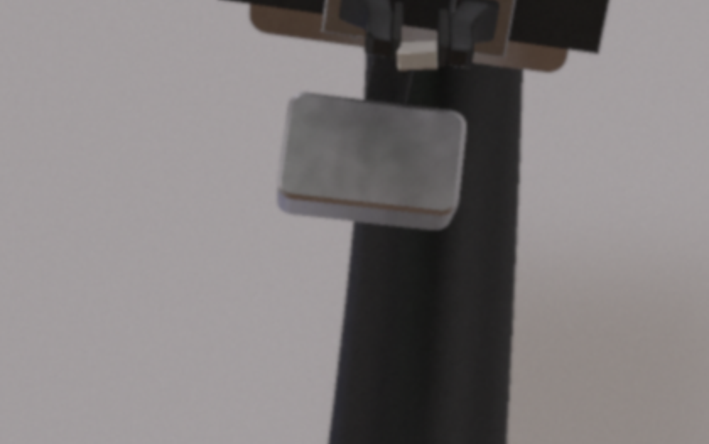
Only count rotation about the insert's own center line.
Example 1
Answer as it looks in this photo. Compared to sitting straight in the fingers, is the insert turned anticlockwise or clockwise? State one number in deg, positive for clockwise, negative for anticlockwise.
-11
